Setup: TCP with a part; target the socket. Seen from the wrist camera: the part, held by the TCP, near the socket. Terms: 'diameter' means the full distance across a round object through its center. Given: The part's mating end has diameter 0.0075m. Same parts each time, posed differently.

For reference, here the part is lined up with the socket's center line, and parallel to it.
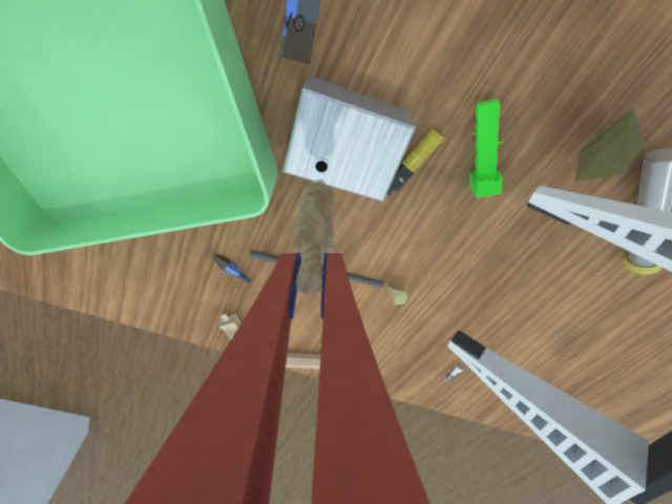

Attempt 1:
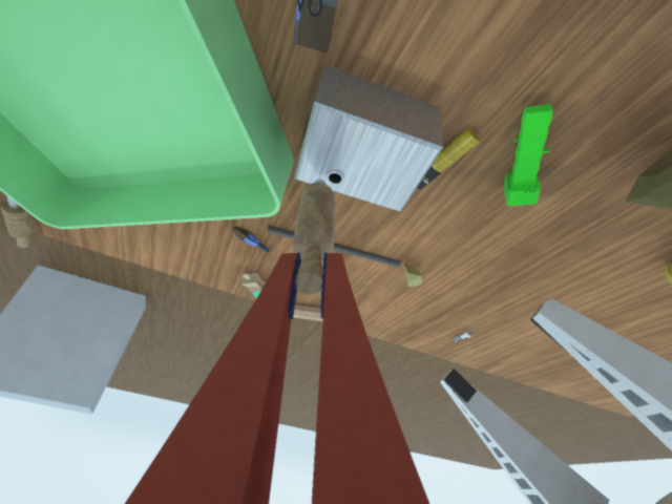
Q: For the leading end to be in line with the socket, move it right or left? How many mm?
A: Right, 8.1 mm
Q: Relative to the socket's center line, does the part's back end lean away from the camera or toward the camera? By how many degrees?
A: Toward, 18°

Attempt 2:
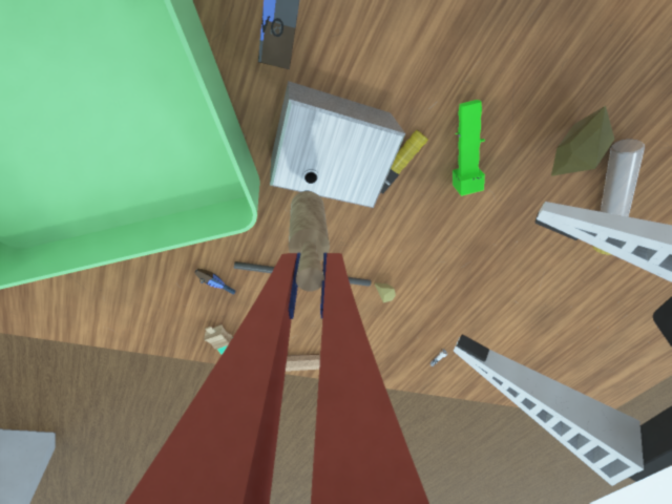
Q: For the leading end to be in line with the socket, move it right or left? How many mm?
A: Right, 3.8 mm
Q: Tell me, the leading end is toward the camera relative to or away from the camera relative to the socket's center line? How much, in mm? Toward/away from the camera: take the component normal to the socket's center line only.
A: Away, 3.0 mm
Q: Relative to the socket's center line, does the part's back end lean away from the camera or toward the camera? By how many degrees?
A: Toward, 9°
